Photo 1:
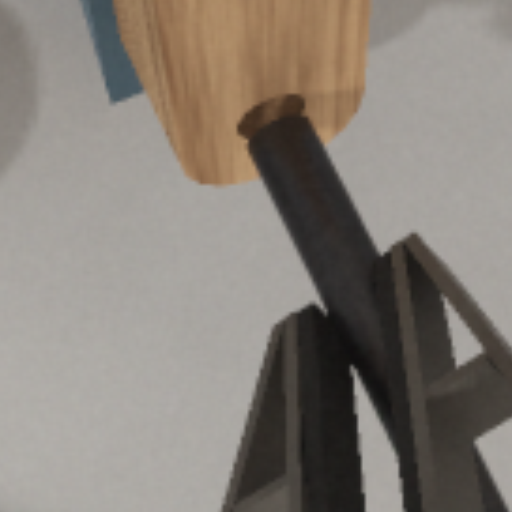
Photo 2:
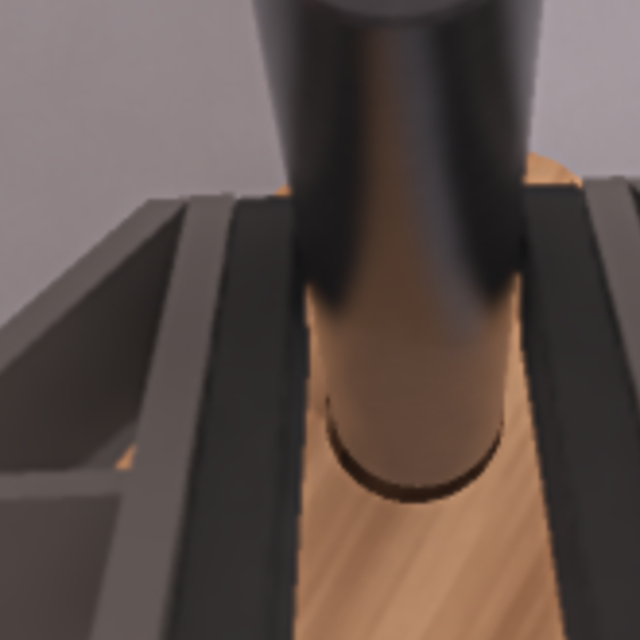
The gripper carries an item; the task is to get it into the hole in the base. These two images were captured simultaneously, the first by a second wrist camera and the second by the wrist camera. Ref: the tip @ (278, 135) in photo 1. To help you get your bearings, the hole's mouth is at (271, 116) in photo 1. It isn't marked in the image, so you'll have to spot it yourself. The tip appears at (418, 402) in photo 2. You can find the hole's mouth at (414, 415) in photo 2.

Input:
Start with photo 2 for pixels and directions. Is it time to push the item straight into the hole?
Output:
Yes. It's lined up and straight, so push it straight in.
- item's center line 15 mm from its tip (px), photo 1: (335, 247)
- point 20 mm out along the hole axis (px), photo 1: (346, 266)
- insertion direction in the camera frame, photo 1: [-0.39, -0.86, 0.34]
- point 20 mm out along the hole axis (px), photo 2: (408, 296)
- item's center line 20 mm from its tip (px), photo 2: (412, 277)
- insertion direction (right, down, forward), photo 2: [-0.01, 0.22, 0.98]
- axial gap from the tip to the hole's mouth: 2.5 mm
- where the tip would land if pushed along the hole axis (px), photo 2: (418, 414)
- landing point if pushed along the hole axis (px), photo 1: (269, 117)
